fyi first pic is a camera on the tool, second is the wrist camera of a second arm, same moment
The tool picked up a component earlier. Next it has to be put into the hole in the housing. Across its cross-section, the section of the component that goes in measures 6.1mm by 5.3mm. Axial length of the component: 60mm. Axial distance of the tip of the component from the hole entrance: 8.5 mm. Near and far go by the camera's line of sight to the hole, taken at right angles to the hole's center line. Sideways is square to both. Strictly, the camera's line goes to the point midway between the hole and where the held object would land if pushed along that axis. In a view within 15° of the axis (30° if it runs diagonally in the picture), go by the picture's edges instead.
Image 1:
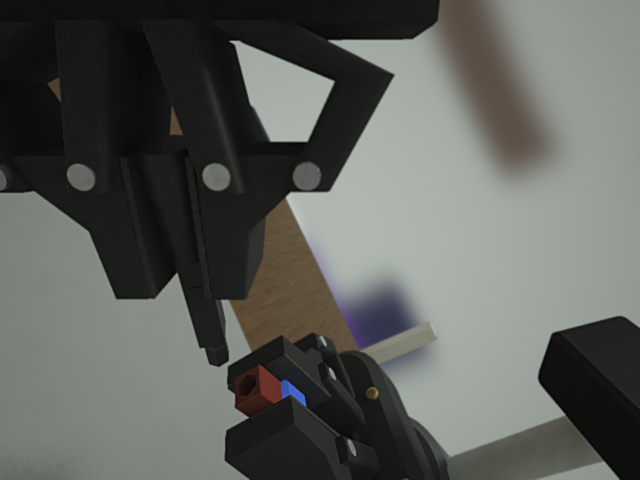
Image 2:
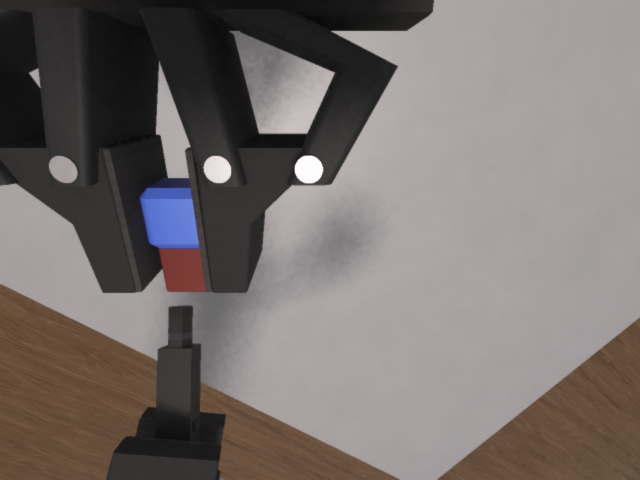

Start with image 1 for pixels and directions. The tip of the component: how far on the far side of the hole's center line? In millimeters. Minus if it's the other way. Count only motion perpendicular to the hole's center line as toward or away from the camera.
+6.3

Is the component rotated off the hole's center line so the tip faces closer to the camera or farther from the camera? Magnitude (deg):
Farther, 20°

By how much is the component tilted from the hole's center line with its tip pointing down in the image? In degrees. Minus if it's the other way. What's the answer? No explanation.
+22
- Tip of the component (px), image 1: (219, 358)
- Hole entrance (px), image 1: (247, 385)
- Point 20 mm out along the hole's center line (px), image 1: (197, 347)
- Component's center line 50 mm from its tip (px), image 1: (178, 195)
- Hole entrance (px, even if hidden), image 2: (194, 283)
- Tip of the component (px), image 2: (180, 306)
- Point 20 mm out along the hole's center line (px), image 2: (205, 350)
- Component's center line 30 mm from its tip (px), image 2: (178, 431)
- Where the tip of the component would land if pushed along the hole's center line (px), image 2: (175, 276)
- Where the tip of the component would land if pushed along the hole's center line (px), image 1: (238, 373)
